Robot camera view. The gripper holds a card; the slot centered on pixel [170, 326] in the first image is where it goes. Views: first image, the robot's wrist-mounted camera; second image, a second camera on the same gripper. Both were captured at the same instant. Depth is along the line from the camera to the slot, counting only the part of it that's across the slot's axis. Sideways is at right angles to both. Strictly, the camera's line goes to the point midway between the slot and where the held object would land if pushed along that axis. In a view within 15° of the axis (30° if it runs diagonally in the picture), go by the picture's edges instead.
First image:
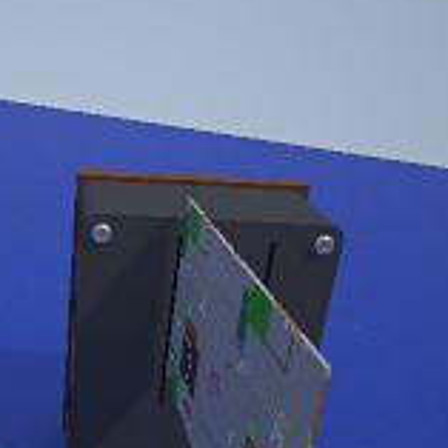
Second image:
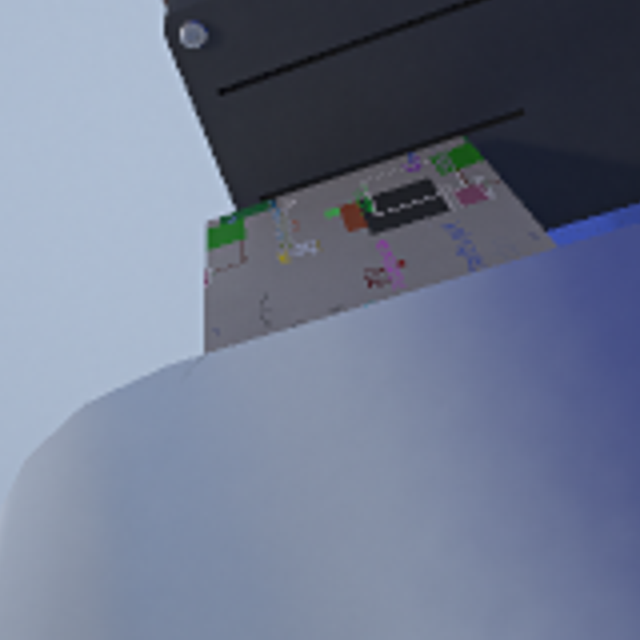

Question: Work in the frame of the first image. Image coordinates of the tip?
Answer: (177, 291)

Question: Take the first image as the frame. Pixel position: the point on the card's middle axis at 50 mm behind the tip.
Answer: (228, 390)

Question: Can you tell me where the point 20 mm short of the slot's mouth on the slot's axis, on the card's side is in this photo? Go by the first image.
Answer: (180, 361)

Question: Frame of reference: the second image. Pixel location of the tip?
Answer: (331, 181)

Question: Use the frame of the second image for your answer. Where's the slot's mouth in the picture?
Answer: (388, 157)

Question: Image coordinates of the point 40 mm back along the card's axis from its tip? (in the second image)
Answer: (363, 273)

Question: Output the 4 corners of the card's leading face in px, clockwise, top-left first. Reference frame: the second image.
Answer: (211, 219), (456, 137), (458, 141), (213, 222)

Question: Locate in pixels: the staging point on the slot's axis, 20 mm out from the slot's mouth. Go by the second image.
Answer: (411, 200)

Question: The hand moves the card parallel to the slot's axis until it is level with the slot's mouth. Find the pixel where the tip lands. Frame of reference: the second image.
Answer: (329, 175)

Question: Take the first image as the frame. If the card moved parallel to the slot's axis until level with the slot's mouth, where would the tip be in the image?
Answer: (176, 287)

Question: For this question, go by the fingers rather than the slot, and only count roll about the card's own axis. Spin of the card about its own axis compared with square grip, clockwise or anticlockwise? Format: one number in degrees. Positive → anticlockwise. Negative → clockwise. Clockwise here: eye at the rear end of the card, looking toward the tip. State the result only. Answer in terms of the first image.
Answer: 0

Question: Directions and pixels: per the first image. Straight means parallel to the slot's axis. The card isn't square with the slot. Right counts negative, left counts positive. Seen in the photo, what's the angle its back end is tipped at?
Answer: -3°

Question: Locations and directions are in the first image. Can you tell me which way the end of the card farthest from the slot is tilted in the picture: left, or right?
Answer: Right

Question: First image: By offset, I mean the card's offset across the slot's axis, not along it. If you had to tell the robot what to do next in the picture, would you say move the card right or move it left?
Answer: I'd say move it left.

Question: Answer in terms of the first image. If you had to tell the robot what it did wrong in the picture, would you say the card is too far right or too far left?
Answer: I'd say it's too far right.

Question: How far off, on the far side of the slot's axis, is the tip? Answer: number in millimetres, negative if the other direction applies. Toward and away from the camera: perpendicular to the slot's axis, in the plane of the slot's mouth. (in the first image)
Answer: -11

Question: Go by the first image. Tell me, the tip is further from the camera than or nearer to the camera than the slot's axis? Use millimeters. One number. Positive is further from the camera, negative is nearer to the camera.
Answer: -11
